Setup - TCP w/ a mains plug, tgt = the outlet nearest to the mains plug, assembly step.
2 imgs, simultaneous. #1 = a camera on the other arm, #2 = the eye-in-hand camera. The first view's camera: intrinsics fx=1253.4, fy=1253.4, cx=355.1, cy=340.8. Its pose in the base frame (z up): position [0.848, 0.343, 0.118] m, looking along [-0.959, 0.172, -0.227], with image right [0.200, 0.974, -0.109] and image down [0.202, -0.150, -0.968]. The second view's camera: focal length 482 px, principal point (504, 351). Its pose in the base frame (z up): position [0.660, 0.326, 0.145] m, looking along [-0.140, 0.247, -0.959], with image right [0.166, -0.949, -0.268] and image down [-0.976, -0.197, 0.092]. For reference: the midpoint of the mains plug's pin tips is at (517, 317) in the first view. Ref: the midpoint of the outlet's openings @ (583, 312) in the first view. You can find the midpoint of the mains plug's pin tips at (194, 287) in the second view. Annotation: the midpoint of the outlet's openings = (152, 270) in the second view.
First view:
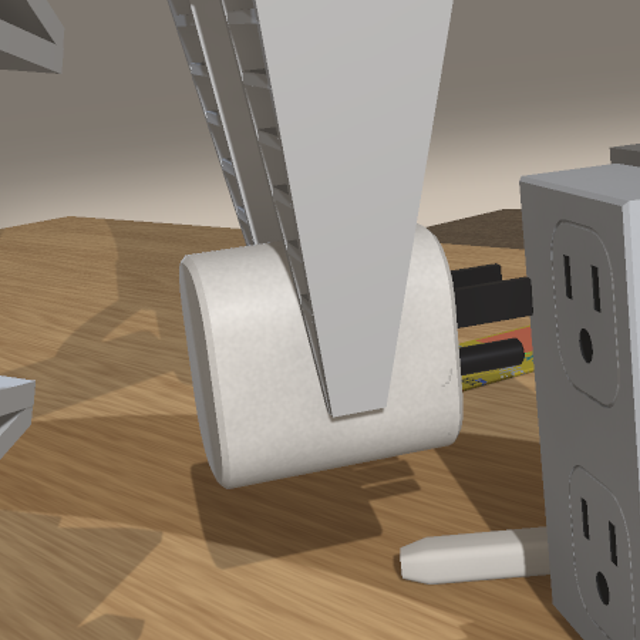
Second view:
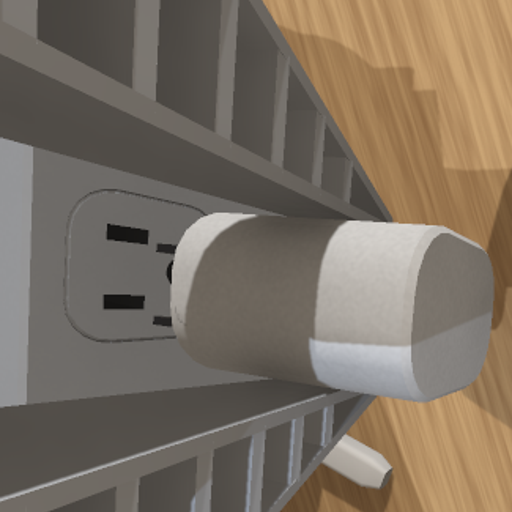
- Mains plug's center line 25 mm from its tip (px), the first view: (377, 342)
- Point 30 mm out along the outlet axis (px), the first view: (412, 338)
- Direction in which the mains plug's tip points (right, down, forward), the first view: [0.96, -0.17, 0.24]
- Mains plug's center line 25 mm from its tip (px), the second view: (306, 299)
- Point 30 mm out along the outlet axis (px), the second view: (279, 296)
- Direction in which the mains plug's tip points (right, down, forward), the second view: [-0.96, -0.12, 0.26]
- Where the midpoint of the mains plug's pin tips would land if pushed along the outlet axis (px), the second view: (150, 278)
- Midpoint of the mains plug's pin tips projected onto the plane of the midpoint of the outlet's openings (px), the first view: (580, 308)

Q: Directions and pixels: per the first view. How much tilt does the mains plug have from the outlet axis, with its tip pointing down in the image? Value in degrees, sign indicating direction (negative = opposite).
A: -1

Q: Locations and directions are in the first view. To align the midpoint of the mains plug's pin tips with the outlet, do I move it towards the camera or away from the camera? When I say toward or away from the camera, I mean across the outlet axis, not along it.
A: Towards

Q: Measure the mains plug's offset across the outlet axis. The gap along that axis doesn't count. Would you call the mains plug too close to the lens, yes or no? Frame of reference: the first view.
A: No

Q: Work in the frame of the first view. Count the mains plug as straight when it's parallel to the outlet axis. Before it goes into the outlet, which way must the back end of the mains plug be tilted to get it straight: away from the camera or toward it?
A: The back end must be tilted 4° away from the camera.

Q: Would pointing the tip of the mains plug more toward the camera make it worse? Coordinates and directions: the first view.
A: No

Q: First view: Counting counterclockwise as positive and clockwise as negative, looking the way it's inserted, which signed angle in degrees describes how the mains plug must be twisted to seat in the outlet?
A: 2°

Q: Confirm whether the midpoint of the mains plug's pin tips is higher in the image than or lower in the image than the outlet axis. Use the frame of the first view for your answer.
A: Higher
